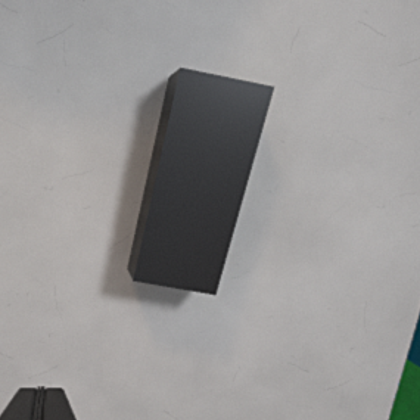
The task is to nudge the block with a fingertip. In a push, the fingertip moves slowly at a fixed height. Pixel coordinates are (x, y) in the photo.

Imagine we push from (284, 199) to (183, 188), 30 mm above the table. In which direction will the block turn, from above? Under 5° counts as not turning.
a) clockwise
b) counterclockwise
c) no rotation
c
